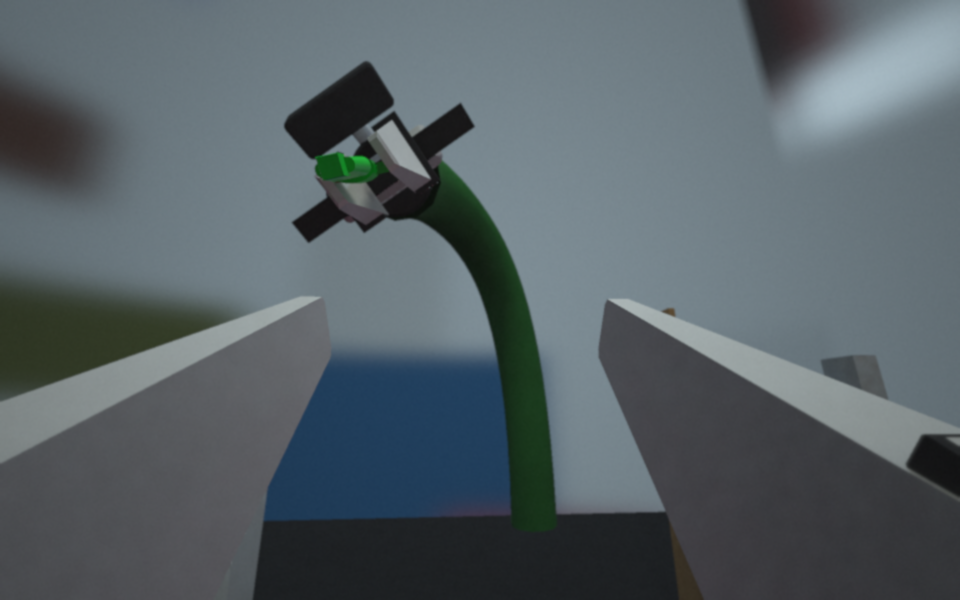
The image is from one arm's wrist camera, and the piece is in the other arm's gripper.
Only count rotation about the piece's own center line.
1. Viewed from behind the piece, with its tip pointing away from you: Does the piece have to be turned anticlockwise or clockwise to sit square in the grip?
clockwise
